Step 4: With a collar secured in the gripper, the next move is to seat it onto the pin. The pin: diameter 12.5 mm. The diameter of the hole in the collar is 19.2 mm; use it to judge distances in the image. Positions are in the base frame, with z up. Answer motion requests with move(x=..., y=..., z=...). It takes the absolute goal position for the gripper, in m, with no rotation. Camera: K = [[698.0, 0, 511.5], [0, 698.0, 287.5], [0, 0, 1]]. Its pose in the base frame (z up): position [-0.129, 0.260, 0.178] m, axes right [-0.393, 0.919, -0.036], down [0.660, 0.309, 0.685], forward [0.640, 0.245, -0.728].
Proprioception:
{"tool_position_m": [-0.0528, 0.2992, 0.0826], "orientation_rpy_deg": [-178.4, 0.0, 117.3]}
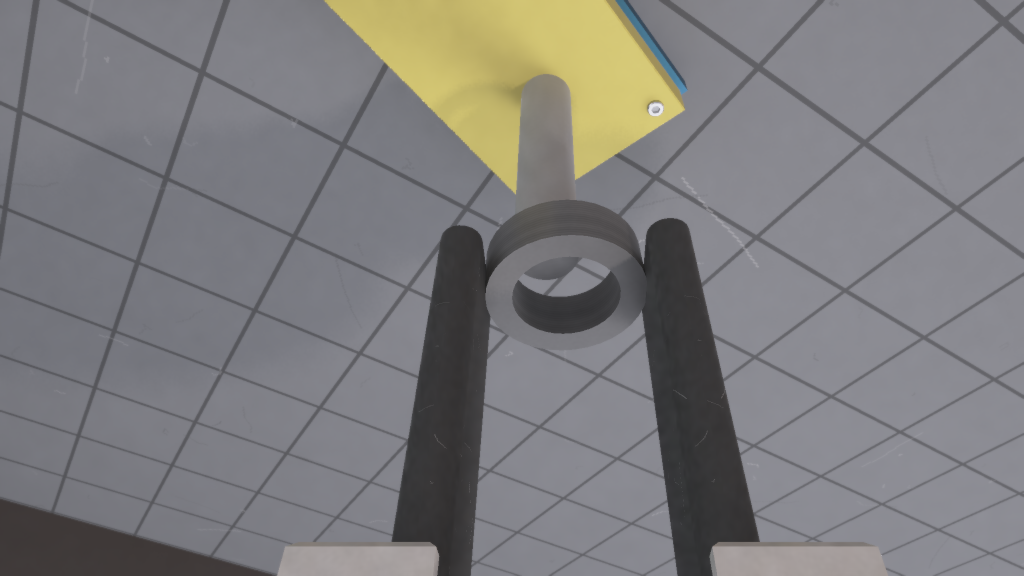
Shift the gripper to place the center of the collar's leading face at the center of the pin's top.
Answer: move(x=-0.0513, y=0.2964, z=0.0810)

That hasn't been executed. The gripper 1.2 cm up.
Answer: move(x=-0.0528, y=0.2992, z=0.0946)
